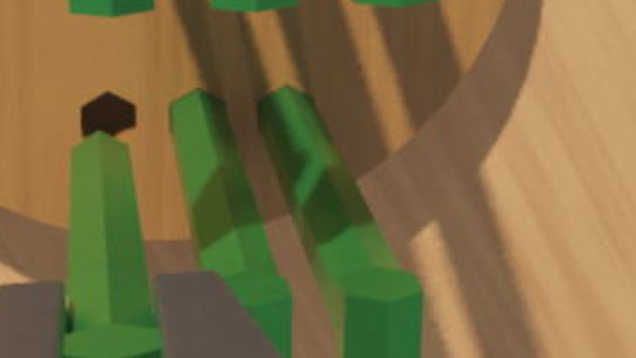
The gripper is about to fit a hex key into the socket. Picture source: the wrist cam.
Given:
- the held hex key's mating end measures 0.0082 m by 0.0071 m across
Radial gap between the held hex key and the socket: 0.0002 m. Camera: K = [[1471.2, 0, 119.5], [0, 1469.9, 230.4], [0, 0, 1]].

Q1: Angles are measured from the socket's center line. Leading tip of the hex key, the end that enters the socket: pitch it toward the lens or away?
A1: Toward the lens
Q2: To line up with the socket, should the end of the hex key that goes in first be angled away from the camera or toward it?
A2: toward
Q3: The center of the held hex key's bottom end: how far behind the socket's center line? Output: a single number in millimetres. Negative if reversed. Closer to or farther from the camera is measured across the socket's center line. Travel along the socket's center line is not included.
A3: 0.1
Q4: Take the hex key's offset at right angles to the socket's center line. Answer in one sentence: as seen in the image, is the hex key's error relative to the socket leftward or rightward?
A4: Its error is leftward.
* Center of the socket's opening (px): (108, 121)
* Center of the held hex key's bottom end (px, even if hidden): (101, 162)
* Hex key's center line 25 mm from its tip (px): (104, 215)
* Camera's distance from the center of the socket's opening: 19.6 cm
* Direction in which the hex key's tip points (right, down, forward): [-0.03, -0.27, 0.96]
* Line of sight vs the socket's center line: 17°
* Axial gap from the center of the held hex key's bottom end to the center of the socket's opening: 15.9 mm
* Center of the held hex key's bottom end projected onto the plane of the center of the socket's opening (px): (99, 123)
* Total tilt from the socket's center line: 6°
